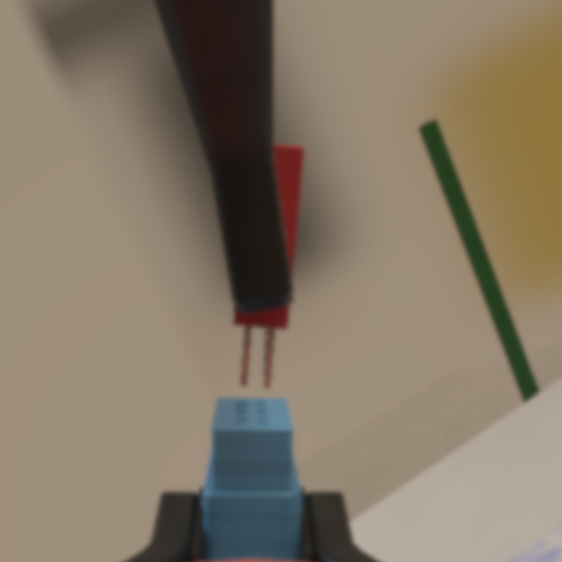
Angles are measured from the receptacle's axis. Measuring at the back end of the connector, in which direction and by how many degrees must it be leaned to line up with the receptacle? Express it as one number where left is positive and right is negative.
+4°

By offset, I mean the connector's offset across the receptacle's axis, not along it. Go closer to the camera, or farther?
Farther.
